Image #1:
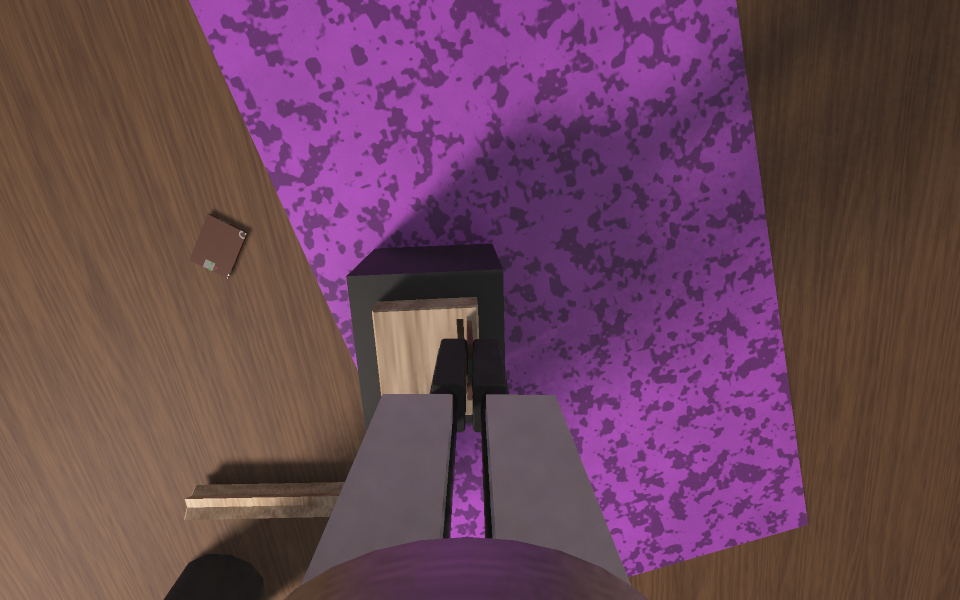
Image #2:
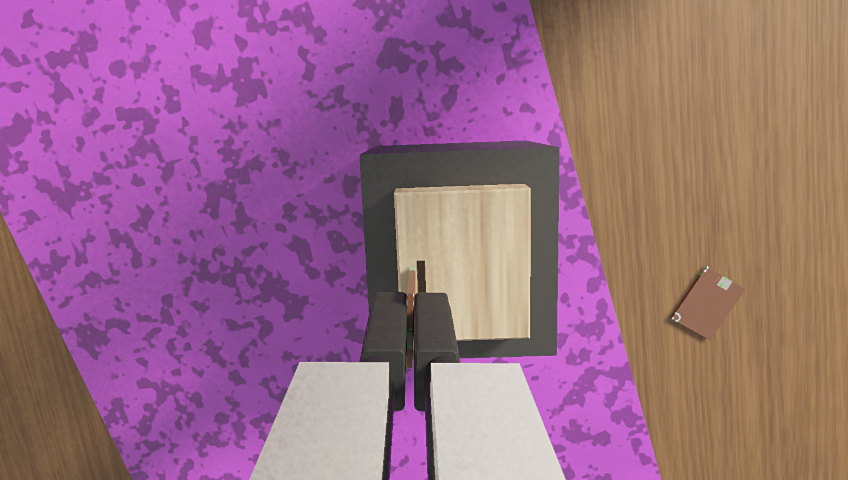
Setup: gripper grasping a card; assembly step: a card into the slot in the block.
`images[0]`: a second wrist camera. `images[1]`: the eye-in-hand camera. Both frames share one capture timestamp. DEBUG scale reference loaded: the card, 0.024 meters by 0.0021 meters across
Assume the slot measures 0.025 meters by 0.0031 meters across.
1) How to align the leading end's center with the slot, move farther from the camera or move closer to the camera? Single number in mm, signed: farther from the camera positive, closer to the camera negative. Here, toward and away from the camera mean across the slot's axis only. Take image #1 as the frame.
+2
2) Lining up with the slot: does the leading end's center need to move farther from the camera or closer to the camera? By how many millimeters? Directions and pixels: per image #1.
farther, 2 mm
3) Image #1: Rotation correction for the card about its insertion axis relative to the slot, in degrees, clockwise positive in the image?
-3
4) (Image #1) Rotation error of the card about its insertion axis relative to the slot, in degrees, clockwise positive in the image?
+3
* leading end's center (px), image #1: [468, 341]
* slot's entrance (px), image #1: [461, 344]
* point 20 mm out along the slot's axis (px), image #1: [461, 363]
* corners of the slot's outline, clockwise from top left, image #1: [456, 319], [463, 318], [465, 369], [459, 370]
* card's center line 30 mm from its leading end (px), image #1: [469, 370]
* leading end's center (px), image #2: [412, 298]
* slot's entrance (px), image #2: [421, 294]
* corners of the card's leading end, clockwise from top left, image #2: [409, 266], [415, 266], [414, 330], [409, 330]
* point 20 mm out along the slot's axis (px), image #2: [421, 313]
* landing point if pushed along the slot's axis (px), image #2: [412, 298]
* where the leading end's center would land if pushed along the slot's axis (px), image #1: [468, 341]
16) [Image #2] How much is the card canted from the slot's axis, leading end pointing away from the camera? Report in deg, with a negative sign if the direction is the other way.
0
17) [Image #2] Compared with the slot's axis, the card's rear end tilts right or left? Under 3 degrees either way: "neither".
neither
